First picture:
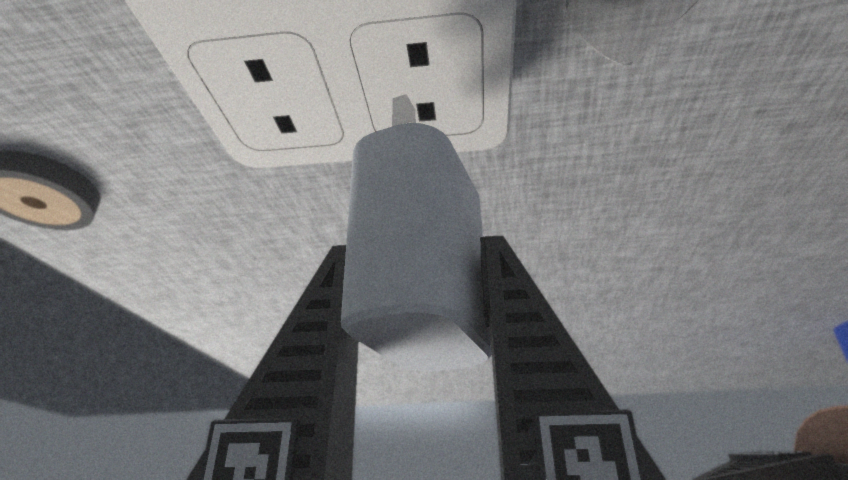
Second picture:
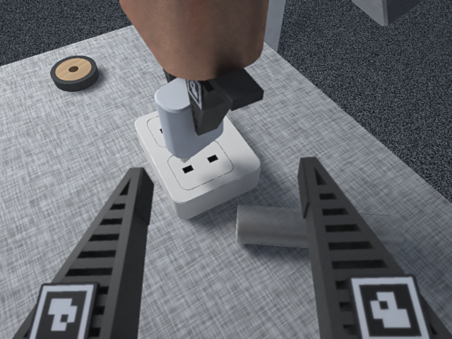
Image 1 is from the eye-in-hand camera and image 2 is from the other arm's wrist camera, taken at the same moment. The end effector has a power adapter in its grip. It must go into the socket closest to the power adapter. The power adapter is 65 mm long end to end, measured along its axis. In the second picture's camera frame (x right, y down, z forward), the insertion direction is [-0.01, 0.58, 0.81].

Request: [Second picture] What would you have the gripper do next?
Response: Turn the power adapter 16° clockwise, as seen from its back end. Move the power adapter 2 mm to the right. Then guide it straight in.
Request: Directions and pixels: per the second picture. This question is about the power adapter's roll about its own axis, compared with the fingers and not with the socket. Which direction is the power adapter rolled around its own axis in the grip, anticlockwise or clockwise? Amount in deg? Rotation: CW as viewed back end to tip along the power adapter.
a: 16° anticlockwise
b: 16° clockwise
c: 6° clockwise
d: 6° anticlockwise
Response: a
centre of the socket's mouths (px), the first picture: [422, 85]
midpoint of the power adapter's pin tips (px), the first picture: [419, 128]
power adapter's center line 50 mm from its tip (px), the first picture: [422, 287]
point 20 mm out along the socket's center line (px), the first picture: [423, 135]
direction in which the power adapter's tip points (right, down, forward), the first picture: [-0.01, -0.87, 0.49]
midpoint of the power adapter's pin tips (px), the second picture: [196, 151]
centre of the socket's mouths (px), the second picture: [200, 163]
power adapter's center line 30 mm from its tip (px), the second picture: [193, 125]
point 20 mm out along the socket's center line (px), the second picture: [199, 148]
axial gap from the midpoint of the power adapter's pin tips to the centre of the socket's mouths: 16 mm
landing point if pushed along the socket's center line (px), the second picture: [197, 163]
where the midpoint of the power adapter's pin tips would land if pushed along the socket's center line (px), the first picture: [419, 90]
